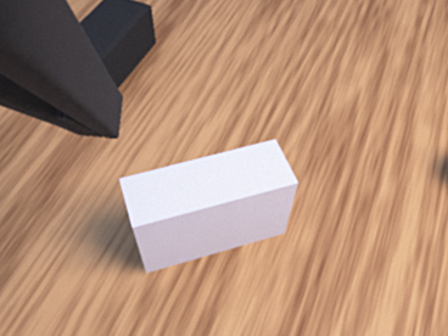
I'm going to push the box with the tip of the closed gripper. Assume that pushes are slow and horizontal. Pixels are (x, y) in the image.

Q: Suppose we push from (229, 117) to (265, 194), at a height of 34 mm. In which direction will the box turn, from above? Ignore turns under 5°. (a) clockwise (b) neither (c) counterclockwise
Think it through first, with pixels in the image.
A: In the image, it goes mostly down.
The center of mass is at (208, 208).
The push's line passes right of the center of mass.
Pushing down, right of the center of mass, turns it clockwise.
Answer: a
